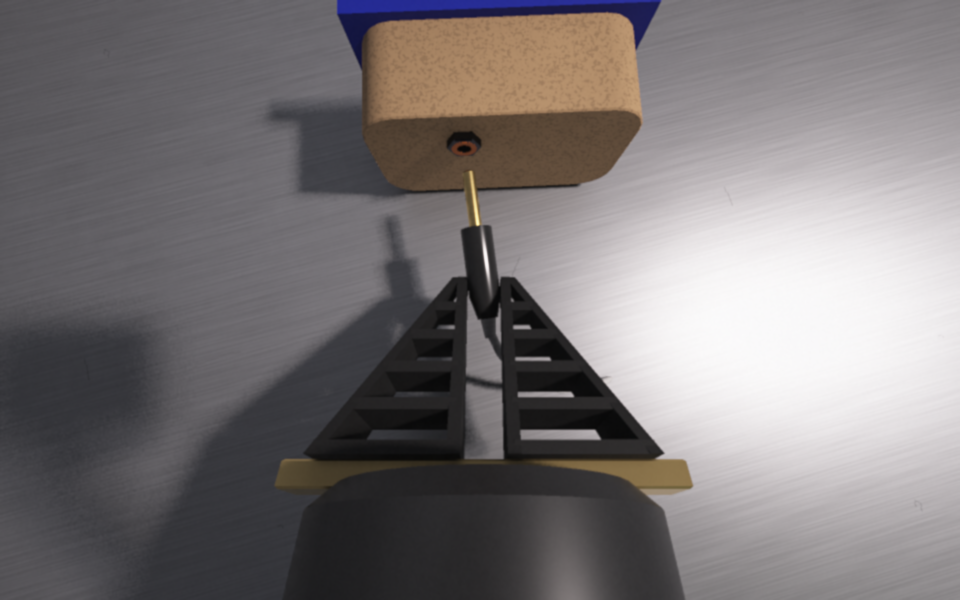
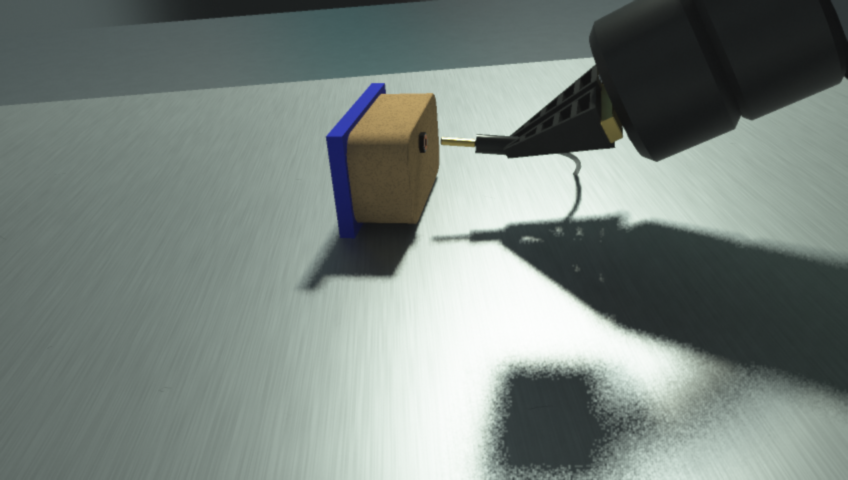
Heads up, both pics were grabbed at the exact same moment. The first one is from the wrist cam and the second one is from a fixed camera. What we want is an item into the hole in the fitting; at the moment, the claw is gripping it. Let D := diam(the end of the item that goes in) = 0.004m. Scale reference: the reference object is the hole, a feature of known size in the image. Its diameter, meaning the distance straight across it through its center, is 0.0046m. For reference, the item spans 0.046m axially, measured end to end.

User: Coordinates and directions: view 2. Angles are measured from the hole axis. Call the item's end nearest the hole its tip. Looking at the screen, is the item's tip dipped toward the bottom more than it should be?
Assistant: No
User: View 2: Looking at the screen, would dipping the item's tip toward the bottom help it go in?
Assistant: Yes
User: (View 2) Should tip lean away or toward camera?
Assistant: away
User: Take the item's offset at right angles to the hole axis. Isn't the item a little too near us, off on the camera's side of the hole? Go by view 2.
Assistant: No
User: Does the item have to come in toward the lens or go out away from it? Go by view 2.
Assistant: in
